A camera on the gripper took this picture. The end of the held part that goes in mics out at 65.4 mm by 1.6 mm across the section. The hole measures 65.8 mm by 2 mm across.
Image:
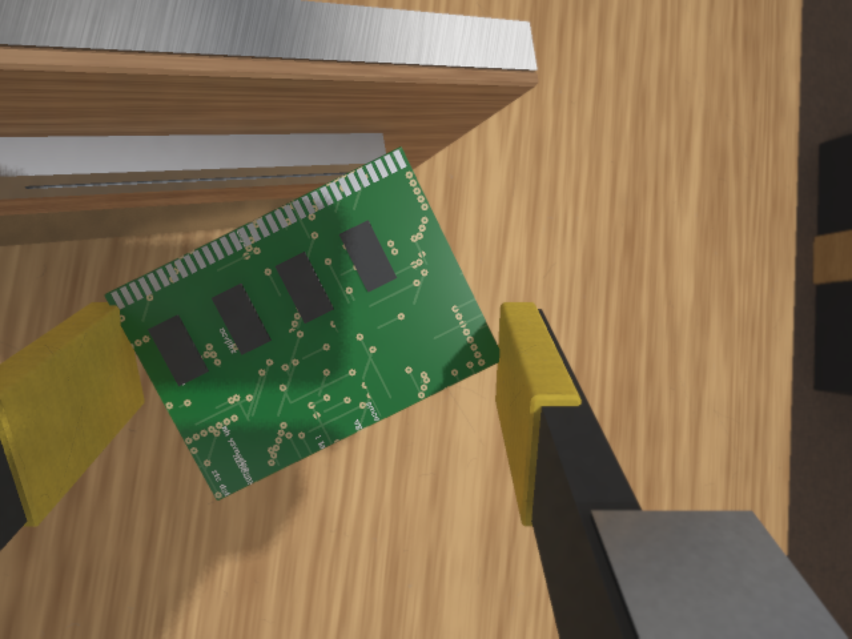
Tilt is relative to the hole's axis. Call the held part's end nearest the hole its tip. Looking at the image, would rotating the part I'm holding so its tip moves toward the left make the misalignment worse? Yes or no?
Yes
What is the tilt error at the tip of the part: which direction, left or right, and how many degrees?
Left, 17°
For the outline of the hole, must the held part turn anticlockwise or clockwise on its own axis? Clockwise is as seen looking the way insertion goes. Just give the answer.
Clockwise
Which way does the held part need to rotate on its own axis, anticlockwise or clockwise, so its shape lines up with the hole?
Clockwise
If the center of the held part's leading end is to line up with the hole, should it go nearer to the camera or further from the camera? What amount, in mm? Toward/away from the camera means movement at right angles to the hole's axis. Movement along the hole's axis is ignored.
Further, 13.7 mm
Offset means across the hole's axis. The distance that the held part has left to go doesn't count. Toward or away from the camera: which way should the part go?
Away from the camera
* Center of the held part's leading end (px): [252, 220]
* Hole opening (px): [206, 179]
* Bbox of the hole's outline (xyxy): [29, 172, 347, 188]
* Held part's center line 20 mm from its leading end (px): [299, 311]
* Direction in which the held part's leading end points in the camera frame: [-0.44, -0.89, -0.09]
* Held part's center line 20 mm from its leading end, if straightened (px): [269, 320]
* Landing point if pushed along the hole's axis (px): [242, 157]
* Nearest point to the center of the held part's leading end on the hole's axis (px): [216, 237]
